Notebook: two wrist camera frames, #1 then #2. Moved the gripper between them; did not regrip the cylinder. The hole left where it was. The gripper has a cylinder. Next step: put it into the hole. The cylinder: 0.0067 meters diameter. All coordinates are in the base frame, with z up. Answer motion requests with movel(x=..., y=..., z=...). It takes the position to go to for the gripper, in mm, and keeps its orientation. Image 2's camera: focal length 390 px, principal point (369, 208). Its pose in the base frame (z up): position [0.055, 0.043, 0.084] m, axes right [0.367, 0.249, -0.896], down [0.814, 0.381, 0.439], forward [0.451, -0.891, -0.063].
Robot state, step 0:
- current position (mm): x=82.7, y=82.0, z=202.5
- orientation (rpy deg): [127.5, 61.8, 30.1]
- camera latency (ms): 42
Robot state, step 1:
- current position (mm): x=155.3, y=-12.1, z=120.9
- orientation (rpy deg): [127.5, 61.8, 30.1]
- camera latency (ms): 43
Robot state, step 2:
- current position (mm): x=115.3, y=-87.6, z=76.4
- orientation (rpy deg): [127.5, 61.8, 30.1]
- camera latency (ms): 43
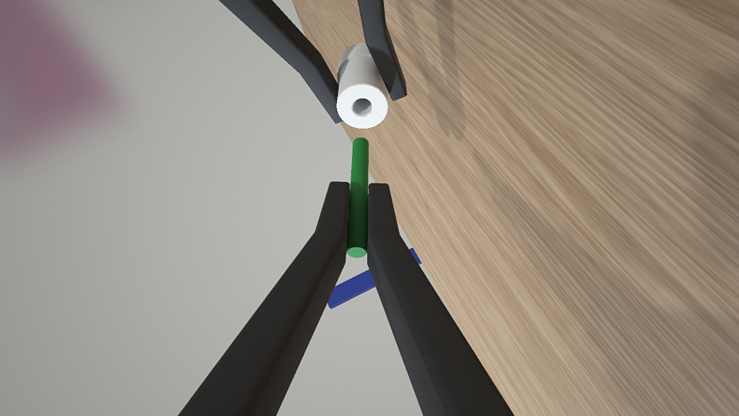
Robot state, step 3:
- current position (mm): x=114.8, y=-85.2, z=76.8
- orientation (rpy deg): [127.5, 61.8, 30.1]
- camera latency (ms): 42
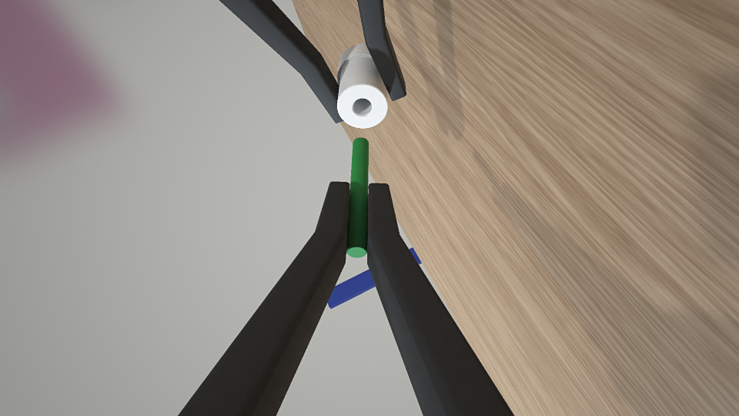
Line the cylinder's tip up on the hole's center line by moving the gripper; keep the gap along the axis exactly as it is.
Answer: movel(x=112.1, y=-83.9, z=75.7)
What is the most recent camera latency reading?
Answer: 42 ms
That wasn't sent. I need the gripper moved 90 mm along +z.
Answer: movel(x=114.8, y=-85.2, z=166.8)
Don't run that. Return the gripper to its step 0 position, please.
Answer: movel(x=82.7, y=82.0, z=202.5)
